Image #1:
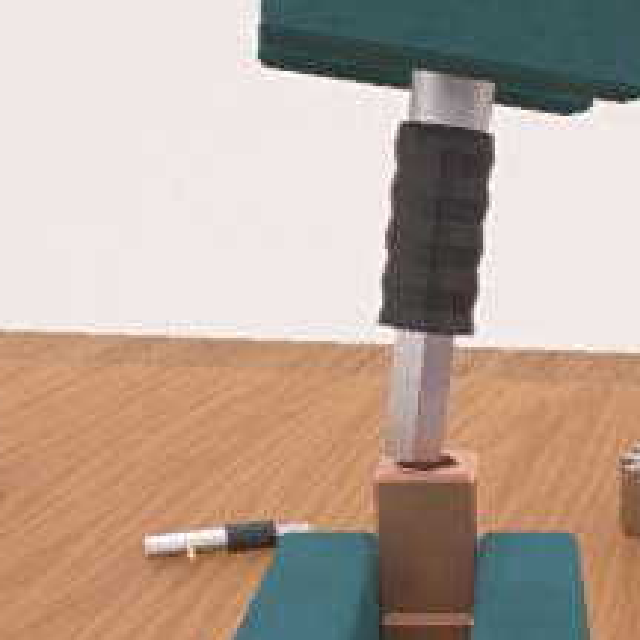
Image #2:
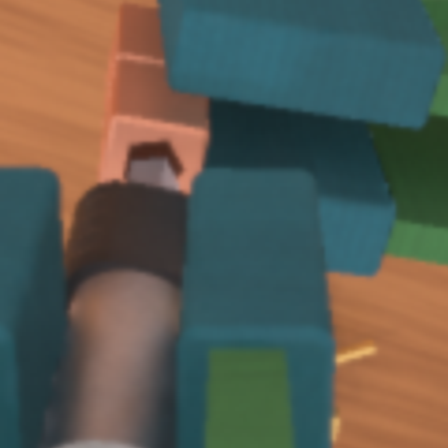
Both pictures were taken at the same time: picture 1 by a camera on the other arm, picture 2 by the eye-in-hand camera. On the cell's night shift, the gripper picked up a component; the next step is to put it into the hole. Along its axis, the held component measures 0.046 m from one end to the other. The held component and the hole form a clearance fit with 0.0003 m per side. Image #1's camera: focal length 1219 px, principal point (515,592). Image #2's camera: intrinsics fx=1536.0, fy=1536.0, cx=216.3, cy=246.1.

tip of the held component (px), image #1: (412,457)
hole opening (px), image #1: (427,462)
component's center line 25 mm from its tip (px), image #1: (449,114)
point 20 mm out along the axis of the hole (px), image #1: (420,191)
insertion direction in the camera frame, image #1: [0.00, 0.93, 0.36]
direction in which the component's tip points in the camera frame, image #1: [-0.13, 0.95, 0.29]
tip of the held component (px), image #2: (151,180)
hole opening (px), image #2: (152,165)
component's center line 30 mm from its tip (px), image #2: (126,353)
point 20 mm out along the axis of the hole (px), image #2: (149,303)
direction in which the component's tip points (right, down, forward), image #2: [0.01, -0.41, 0.91]
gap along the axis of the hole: 0.4 mm
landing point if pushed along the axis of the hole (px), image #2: (151,177)
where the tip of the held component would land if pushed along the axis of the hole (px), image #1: (413,462)
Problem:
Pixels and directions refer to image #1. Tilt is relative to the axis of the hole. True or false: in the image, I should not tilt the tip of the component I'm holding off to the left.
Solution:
True
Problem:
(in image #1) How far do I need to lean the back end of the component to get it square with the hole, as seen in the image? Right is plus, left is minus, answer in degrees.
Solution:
-8°
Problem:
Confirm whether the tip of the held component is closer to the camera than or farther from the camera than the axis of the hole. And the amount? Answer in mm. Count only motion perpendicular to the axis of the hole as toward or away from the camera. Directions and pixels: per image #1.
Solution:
closer, 0.1 mm
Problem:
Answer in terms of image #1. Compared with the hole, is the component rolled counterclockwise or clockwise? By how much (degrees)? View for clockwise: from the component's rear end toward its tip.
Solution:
counterclockwise, 1°
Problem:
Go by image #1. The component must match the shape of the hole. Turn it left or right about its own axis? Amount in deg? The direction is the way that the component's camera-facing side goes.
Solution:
left, 1°
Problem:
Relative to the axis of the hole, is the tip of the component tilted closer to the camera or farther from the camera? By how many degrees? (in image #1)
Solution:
closer, 3°
